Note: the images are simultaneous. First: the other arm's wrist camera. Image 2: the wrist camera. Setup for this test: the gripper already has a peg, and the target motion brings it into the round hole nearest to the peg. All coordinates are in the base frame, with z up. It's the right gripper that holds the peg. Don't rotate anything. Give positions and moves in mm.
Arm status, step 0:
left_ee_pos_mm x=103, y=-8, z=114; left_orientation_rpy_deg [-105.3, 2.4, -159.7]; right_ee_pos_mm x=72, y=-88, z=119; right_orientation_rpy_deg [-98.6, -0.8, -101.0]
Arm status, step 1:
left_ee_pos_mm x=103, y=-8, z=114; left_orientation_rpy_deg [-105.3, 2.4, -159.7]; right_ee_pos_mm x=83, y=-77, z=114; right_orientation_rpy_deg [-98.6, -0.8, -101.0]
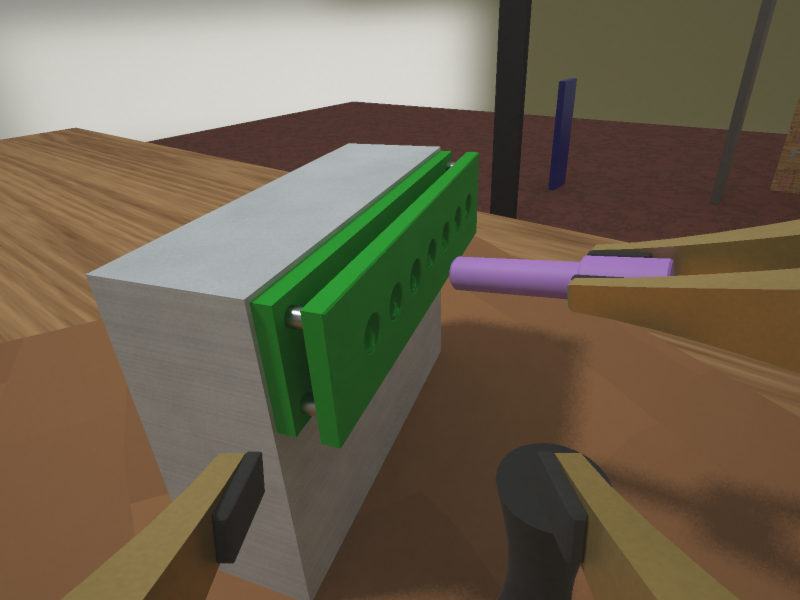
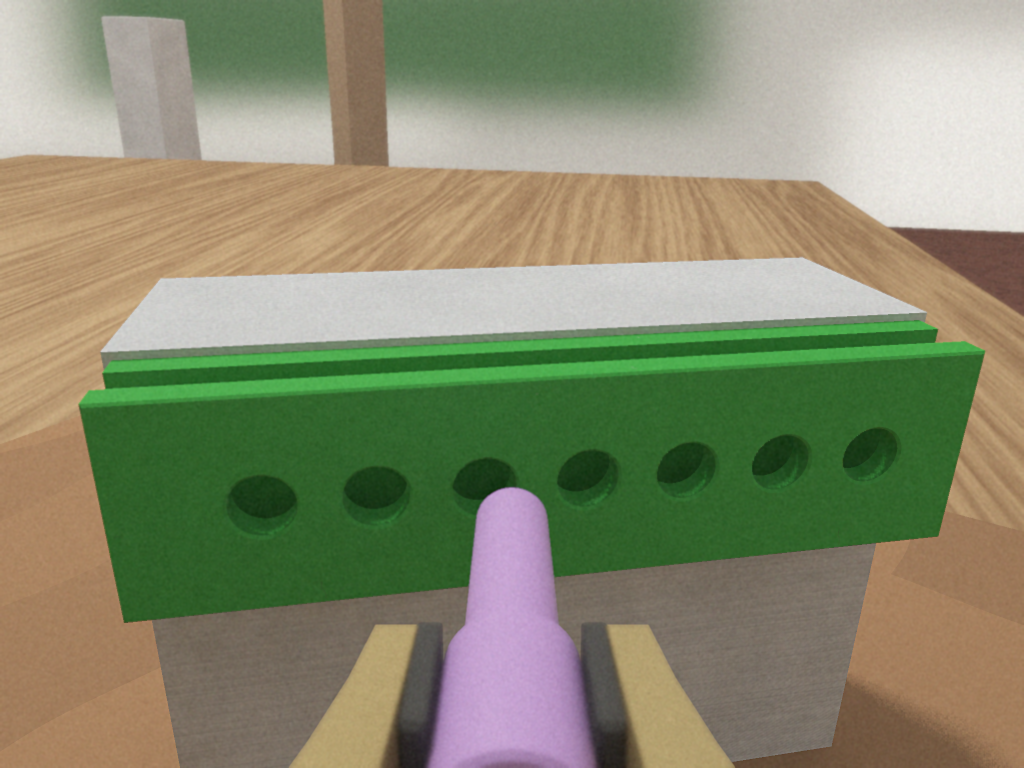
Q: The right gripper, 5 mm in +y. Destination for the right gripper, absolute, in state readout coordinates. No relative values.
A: x=83, y=-72, z=114

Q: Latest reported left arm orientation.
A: [-105.3, 2.4, -159.7]
